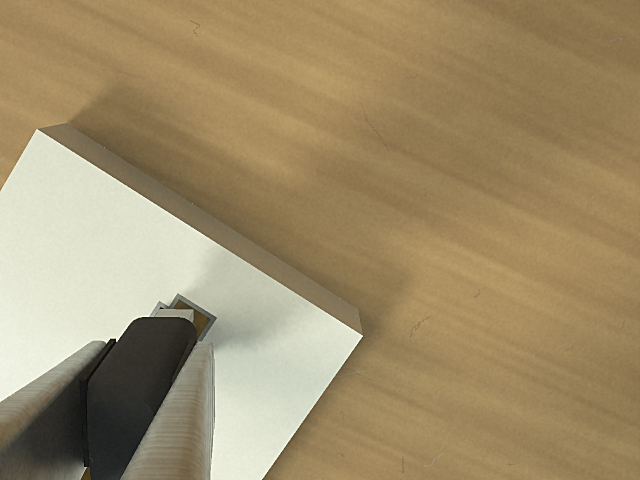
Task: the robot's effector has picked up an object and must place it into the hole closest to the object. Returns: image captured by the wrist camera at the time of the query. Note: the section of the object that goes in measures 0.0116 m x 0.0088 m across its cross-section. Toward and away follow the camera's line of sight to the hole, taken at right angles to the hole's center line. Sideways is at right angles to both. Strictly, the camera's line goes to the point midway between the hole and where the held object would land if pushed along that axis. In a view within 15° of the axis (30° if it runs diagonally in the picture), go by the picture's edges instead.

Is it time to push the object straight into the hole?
Not yet. Turn the object 33° clockwise, as seen from its rear end. Then push it straight in.
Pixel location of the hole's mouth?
(178, 334)
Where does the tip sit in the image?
(177, 337)
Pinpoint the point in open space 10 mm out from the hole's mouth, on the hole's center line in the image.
(170, 351)
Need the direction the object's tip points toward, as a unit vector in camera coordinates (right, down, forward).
[0.00, -0.20, 0.98]
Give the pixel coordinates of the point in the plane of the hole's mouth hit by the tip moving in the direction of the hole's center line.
(178, 335)
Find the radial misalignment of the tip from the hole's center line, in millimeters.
0
